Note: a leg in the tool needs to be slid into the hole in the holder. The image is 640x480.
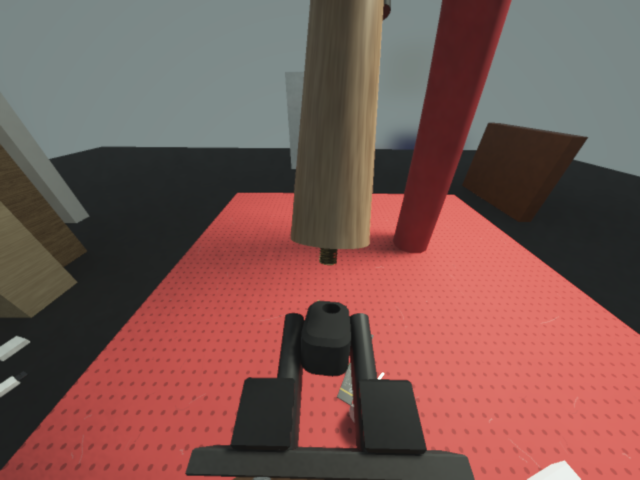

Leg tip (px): [327, 262]
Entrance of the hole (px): [331, 308]
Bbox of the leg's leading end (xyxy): [318, 260, 336, 265]
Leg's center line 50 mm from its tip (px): [336, 137]
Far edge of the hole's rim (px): [331, 303]
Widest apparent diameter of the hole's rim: 18 px
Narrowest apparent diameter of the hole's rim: 10 px
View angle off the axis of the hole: 57.1°
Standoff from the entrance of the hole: 25.4 mm
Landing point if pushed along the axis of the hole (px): [325, 314]

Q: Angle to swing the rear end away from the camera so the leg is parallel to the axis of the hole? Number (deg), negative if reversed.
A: -3.7

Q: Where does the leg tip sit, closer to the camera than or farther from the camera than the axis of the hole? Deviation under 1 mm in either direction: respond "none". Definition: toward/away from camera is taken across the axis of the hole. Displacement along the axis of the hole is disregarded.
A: Closer

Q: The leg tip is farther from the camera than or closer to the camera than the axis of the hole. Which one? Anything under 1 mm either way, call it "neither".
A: Closer
